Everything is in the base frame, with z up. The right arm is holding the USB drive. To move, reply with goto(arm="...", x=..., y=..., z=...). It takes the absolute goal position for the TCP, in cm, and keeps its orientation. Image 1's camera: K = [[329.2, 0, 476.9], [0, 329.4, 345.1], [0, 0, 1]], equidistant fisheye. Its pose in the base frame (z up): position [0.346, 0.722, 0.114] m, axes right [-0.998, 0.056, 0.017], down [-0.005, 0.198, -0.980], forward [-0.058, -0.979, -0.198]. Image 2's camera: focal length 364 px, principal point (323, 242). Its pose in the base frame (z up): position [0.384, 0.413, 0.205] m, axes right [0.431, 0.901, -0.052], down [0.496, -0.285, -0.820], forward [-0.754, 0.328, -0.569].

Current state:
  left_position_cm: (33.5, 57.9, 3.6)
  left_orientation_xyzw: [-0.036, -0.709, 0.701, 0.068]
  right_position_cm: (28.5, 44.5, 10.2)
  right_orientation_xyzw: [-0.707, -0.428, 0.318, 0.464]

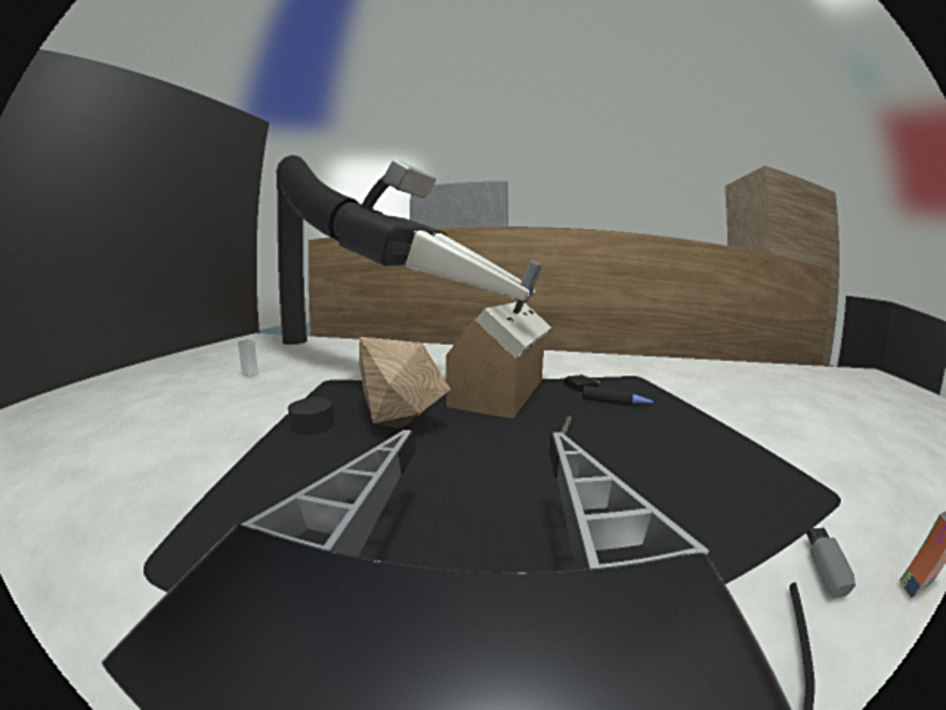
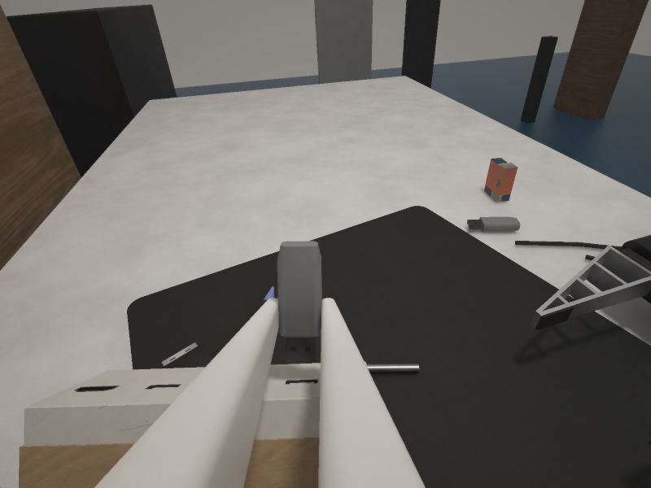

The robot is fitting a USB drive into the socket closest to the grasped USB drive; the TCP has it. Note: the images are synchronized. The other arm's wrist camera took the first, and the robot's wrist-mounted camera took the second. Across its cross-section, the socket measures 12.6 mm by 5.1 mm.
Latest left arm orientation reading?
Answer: [-0.036, -0.709, 0.701, 0.068]

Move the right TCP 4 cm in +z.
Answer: goto(arm="right", x=28.5, y=44.5, z=14.2)
